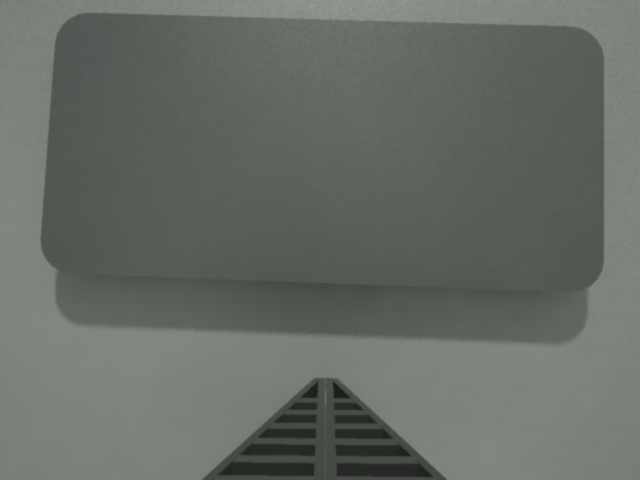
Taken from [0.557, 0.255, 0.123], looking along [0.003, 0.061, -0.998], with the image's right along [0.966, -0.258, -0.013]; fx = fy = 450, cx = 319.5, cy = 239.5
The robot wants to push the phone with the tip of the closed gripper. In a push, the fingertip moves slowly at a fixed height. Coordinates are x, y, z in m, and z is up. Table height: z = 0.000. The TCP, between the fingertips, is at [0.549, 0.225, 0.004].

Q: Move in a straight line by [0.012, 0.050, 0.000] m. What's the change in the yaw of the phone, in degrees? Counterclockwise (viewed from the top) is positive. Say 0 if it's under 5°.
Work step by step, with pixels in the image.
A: The push goes from [325, 385] to [322, 187].
In the image, it goes mostly up.
The center of mass is at [323, 153].
The push's line passes through the center of mass.
Pushing up, through the center of mass, slides it with almost no turn.
Answer: 0

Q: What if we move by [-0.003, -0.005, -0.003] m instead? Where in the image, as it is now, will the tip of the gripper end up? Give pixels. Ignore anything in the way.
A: [319, 405]
